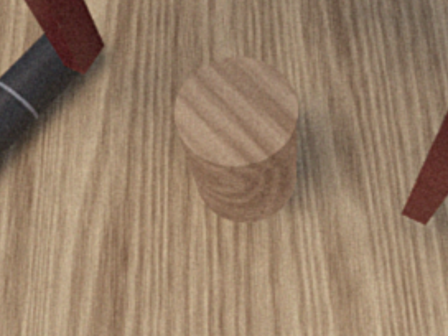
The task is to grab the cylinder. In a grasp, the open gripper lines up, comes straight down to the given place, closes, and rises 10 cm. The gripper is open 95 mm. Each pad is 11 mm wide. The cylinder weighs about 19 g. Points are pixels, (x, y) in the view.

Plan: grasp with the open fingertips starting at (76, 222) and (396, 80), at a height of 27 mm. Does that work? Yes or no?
Yes
